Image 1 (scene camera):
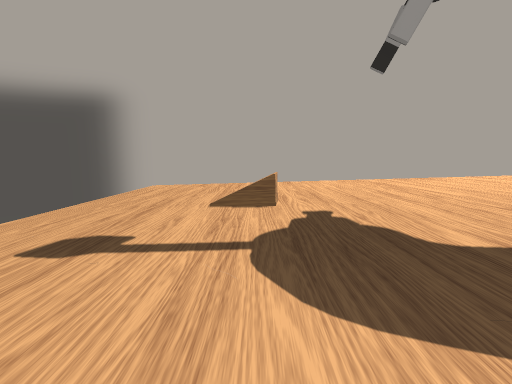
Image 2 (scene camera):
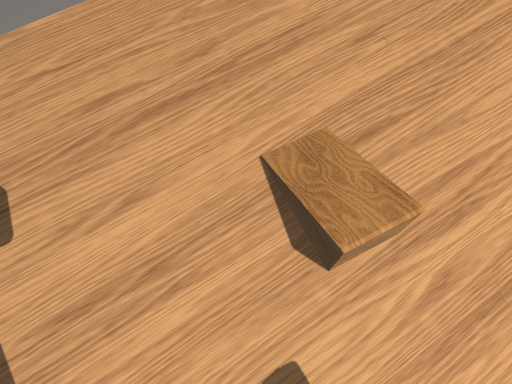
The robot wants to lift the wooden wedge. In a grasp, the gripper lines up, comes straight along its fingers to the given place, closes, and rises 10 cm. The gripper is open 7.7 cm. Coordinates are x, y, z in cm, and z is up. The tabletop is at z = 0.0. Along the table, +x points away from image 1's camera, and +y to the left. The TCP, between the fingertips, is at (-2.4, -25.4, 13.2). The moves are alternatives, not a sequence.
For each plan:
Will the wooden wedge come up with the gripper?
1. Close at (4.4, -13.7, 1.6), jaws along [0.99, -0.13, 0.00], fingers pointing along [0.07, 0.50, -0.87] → Yes.
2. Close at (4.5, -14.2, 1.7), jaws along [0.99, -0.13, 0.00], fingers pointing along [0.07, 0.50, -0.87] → Yes.
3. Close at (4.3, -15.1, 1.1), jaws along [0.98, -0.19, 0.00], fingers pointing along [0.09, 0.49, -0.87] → Yes.
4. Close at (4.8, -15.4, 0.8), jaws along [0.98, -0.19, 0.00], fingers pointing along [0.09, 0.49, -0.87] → Yes.
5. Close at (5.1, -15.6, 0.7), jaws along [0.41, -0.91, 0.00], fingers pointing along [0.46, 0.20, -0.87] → No.
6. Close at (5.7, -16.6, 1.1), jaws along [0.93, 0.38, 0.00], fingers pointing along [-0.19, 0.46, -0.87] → No.
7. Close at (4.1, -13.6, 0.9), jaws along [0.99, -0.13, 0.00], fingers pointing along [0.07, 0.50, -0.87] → Yes.
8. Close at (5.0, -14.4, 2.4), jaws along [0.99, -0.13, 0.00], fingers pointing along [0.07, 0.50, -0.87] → Yes.
